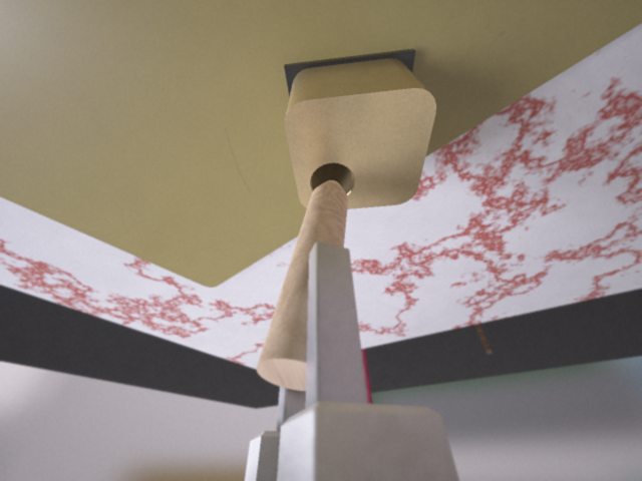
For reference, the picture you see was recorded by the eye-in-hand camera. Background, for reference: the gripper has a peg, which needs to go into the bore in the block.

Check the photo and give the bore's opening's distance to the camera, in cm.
11.4 cm
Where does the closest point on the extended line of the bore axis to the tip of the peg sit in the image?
[332, 186]
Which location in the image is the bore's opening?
[332, 183]
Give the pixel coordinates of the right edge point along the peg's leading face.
[341, 189]
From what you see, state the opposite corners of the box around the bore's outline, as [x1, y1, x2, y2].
[311, 163, 353, 199]
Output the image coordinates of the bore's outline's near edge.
[331, 163]
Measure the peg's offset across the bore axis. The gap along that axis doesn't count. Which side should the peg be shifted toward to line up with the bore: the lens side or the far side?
the lens side
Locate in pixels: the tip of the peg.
[331, 189]
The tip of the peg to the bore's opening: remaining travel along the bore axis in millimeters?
3 mm
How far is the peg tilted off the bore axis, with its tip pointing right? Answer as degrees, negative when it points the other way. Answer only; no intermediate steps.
8
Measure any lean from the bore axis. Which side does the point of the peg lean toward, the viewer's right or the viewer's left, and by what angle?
The viewer's right, 8°
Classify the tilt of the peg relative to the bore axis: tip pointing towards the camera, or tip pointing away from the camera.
away
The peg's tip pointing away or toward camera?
away
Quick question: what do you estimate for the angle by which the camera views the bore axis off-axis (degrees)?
35 deg
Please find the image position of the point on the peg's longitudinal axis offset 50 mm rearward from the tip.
[314, 272]
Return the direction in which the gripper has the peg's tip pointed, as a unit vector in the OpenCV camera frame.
[0.13, -0.65, 0.75]
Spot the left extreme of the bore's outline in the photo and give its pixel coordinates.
[311, 184]
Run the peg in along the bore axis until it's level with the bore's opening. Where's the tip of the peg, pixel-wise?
[331, 185]
